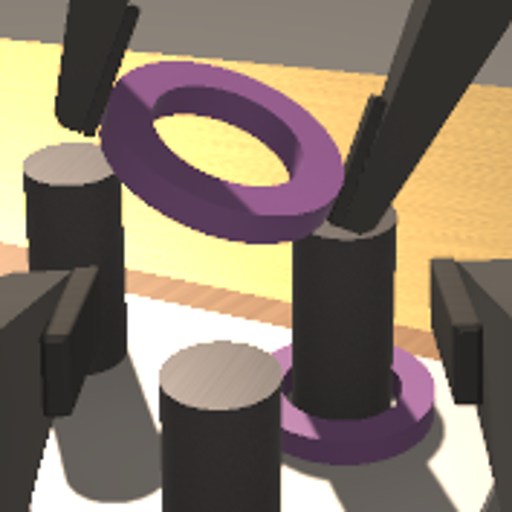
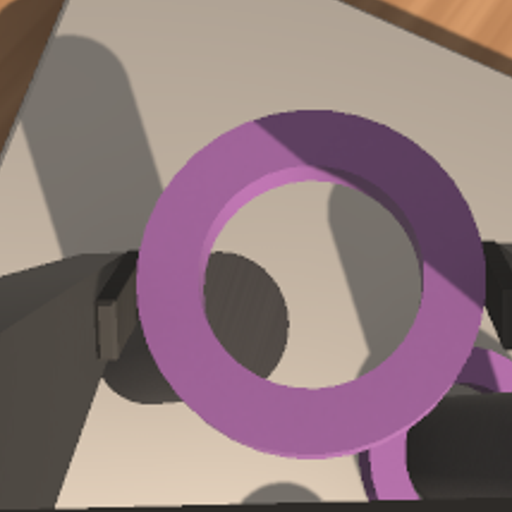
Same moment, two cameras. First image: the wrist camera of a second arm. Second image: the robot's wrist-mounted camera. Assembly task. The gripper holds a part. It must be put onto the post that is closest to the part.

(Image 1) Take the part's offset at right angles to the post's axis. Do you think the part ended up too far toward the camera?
Yes

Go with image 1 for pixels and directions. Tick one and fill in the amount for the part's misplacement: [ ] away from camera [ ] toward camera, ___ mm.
Toward camera, 1 mm

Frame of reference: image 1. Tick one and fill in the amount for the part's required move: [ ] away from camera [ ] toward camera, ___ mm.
Away from camera, 1 mm

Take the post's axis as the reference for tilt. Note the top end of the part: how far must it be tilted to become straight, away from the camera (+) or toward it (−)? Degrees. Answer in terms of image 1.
9°

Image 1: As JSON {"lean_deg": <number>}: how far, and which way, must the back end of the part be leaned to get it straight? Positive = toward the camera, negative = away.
{"lean_deg": -9}

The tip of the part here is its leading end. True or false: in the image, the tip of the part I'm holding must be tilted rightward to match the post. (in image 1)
True

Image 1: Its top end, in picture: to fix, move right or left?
left
